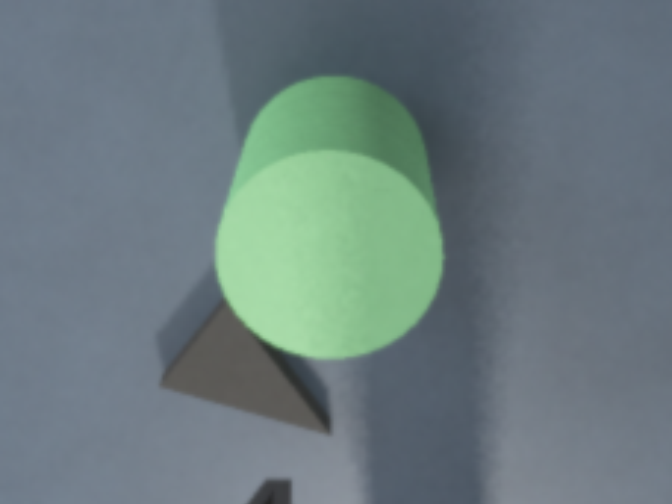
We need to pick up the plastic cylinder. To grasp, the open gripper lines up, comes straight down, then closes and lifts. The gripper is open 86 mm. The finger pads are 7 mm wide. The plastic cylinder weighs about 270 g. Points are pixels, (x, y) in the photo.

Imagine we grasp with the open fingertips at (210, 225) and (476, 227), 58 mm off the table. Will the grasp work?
Yes.
